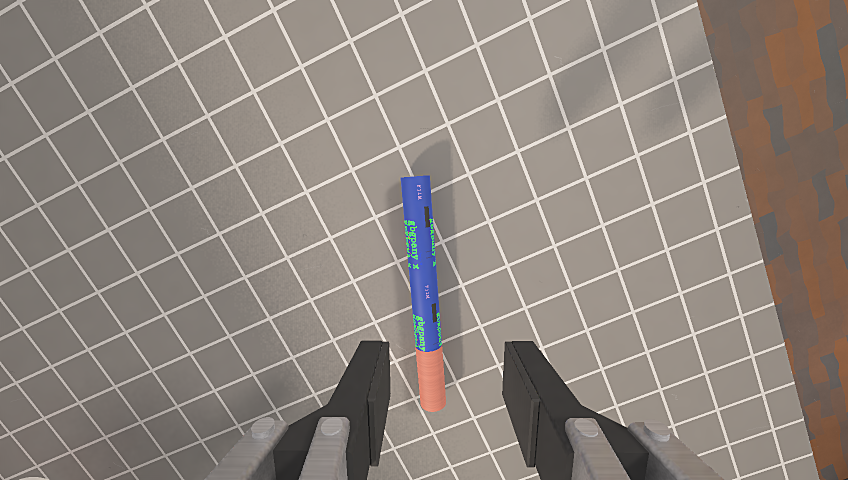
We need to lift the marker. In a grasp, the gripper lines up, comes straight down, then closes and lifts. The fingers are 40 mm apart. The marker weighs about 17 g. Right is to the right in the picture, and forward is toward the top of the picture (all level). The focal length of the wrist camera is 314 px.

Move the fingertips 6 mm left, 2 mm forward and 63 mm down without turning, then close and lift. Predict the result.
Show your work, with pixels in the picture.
Open fingertips: [393, 295] and [465, 295]
Their height above the table: 18 mm
Way in: clear.
Between the pads: nothing. They close 2 mm short of it.
Answer: The fingers miss it, and close on air.

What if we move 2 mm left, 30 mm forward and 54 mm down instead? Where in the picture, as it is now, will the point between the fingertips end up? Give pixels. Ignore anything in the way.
[437, 251]

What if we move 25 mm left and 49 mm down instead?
[392, 310]

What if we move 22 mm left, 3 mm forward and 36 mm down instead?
[394, 315]
